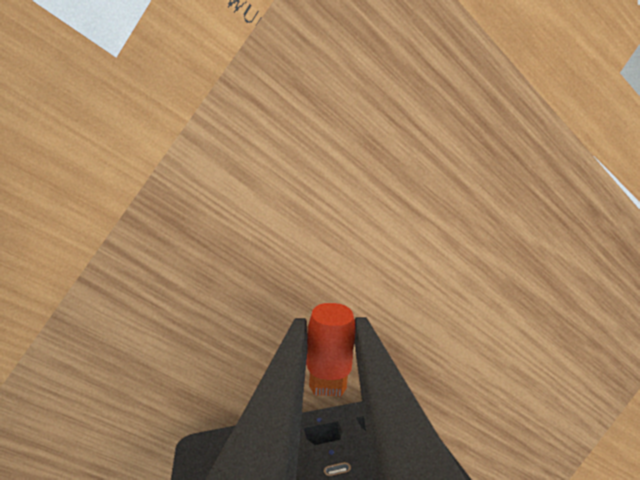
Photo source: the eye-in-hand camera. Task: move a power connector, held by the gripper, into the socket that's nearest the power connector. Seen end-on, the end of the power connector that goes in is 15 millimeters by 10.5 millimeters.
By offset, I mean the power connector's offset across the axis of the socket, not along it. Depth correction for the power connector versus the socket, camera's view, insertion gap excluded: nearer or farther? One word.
farther
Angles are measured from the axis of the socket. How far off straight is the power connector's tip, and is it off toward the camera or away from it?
12°, away from the camera
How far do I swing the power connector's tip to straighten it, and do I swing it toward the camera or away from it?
12°, toward the camera
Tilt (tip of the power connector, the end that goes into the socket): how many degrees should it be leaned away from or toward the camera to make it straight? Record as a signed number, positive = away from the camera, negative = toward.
-12°
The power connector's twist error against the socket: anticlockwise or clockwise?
The twist error is clockwise.
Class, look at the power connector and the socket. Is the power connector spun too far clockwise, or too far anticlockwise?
clockwise
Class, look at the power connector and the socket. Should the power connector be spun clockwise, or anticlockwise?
anticlockwise
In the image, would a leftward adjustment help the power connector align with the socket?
Yes
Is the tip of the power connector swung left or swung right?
It's swung left.
